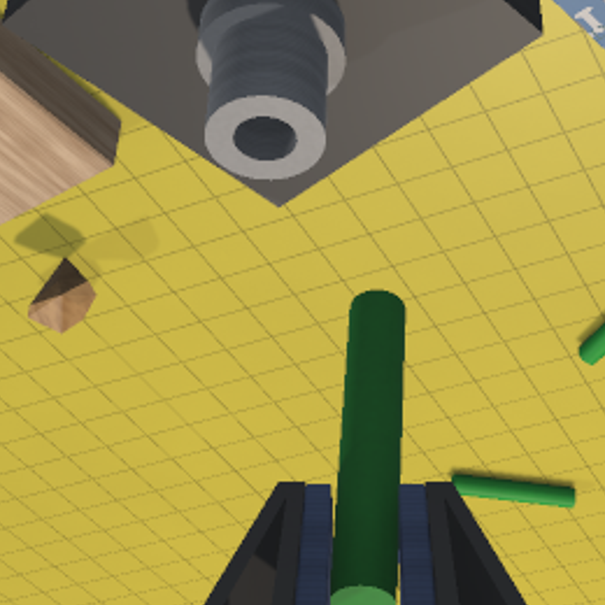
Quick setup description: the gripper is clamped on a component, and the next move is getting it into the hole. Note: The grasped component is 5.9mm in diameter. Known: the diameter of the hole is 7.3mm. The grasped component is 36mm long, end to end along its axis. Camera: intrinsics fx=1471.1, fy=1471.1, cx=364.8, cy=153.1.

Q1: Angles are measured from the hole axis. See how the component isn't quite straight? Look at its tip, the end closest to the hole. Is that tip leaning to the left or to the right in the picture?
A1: Right

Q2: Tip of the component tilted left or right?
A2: Right

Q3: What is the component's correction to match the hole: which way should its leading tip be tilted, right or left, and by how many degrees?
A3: Left, 2 degrees

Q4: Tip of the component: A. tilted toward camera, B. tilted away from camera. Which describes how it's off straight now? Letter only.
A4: B

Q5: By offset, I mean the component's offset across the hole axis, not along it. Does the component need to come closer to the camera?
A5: Yes.

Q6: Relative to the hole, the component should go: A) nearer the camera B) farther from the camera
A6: A

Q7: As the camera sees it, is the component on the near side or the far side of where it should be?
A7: the far side

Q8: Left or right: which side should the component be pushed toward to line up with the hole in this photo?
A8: left
